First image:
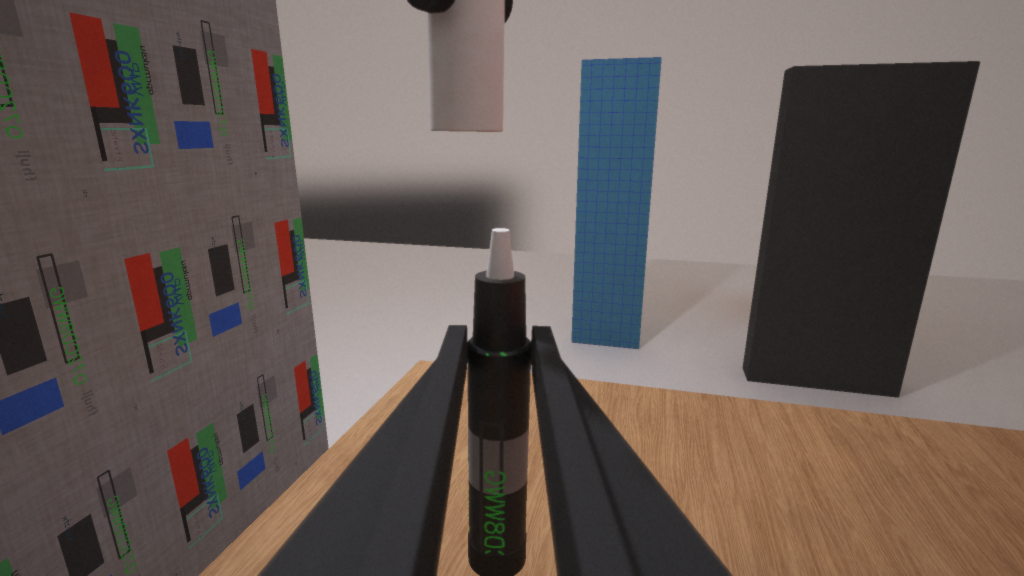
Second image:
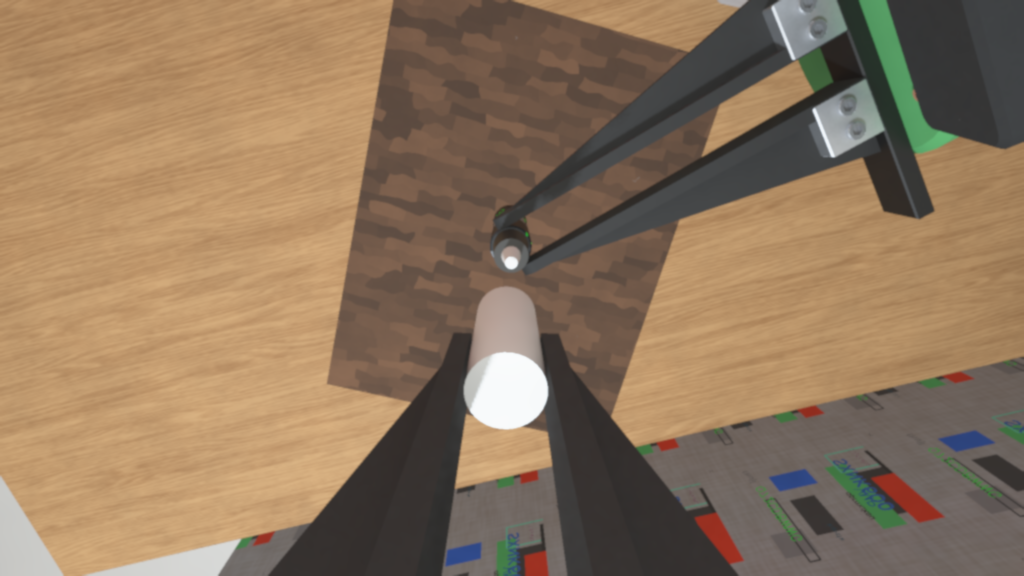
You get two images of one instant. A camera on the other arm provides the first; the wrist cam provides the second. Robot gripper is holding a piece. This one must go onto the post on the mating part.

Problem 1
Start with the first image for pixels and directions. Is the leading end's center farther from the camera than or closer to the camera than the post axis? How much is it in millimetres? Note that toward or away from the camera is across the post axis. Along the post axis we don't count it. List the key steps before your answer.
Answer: The first image: leading end at (466, 131), post at (500, 229)
The second image: leading end at (506, 314), post at (511, 262)
Let g be the gap along the axis, d the offset away from the first image's camera, and s the offset to the right in the first image
s ≈ -7.3 mm
In the first image it looks 21.0 mm out along the axis: 0.98 g + 0.18 d + 0.01 s = 21.0
In the second image it looks -1.8 mm across the axis (right is positive): -0.86 d - 0.51 s = -1.8
Solving: g = 20.3 mm, d = 6.4 mm
Answer: farther, 6.4 mm
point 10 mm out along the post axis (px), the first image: (501, 182)
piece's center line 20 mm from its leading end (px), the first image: (466, 29)
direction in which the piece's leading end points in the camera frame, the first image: [-0.02, 0.96, 0.29]
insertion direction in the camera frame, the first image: [-0.02, 0.96, 0.29]
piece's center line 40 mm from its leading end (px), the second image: (505, 378)
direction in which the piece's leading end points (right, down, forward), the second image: [-0.01, -0.27, 0.96]
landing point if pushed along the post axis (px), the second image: (506, 293)
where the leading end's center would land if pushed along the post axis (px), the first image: (467, 224)
